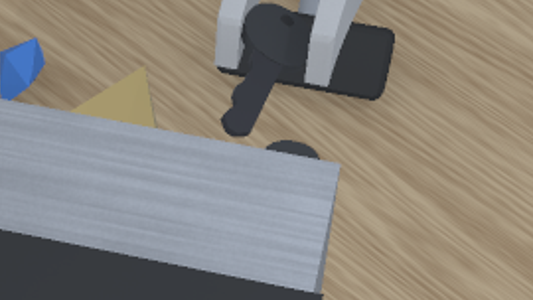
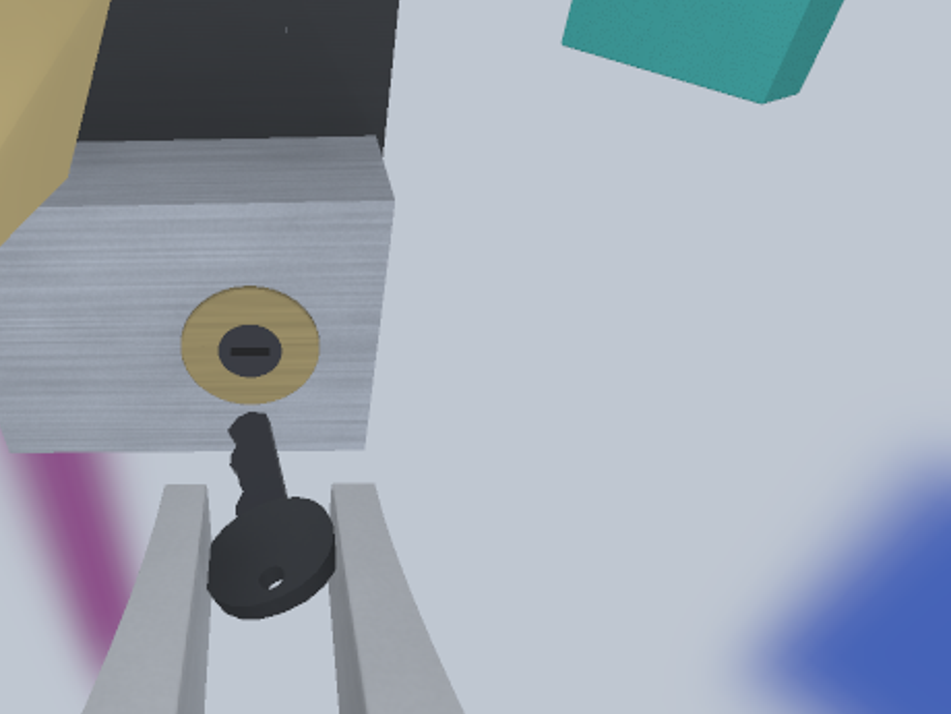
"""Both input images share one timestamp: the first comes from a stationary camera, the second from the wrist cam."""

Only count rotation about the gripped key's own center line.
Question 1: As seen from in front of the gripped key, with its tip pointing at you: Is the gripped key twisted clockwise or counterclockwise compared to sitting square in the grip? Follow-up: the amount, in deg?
clockwise, 23 deg
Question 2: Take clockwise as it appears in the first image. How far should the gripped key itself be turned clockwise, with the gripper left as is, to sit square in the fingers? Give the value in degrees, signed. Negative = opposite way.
-23
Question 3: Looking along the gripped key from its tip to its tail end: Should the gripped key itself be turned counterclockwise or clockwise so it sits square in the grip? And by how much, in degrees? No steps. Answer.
counterclockwise, 23 deg
